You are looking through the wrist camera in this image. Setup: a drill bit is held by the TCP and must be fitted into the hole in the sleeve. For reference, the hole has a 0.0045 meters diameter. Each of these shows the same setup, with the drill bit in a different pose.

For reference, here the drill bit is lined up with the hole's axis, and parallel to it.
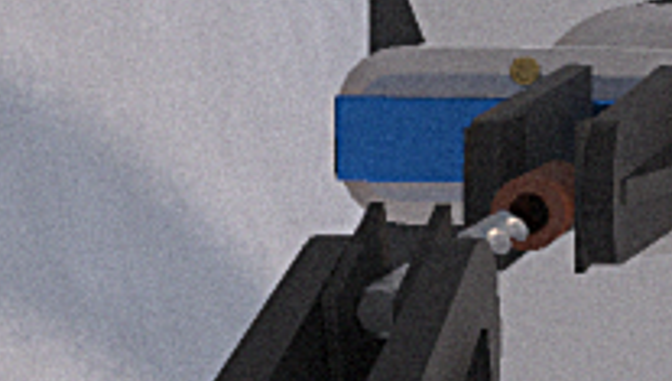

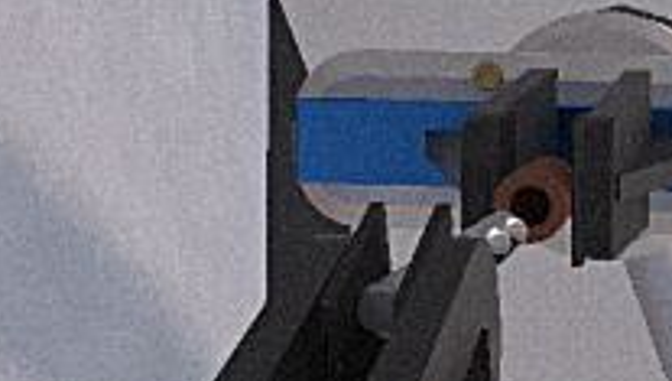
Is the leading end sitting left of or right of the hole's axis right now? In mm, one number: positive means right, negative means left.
-0.8

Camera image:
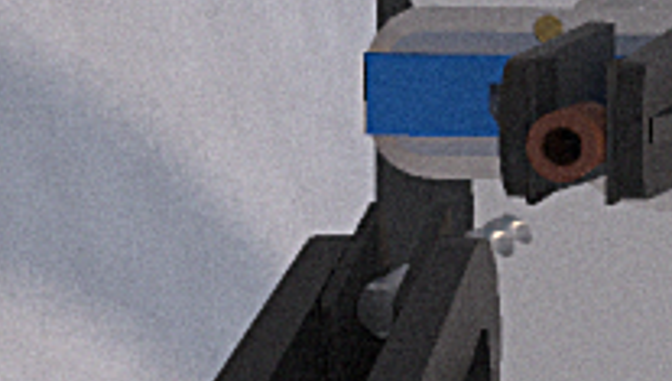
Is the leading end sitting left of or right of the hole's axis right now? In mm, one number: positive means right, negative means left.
-1.7

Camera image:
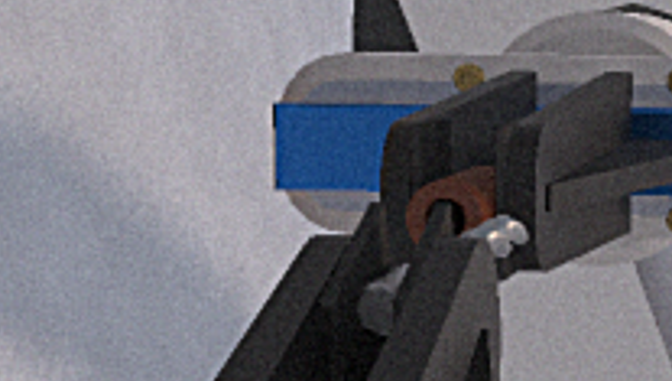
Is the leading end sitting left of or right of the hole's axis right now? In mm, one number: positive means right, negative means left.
+7.9

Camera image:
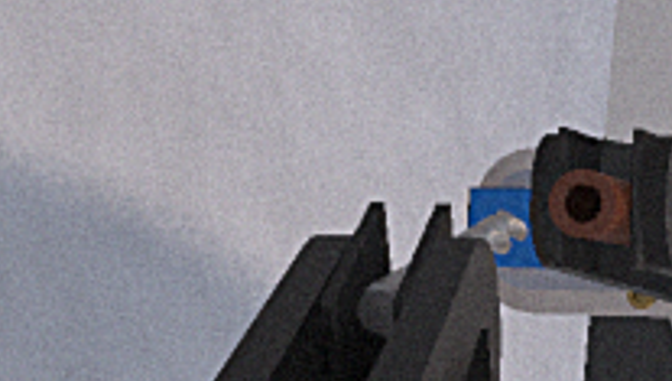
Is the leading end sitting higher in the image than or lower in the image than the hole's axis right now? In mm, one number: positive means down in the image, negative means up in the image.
+3.9

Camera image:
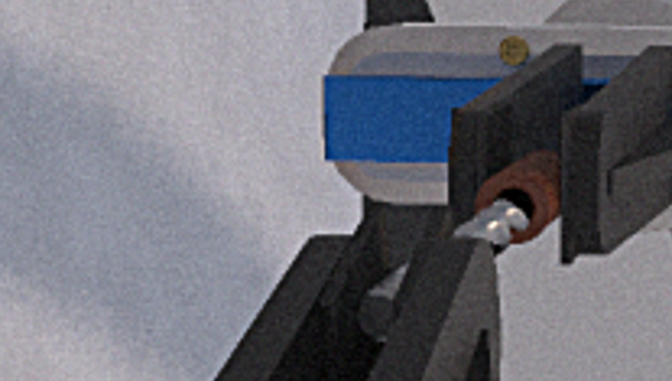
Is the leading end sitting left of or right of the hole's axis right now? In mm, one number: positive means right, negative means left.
+1.6

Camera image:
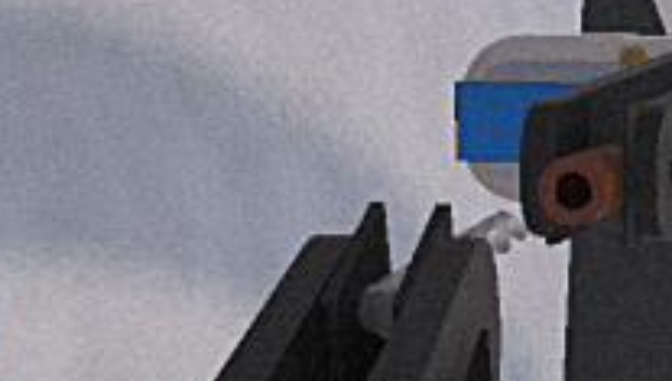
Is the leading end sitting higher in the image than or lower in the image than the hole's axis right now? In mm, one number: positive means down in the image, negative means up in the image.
+1.2
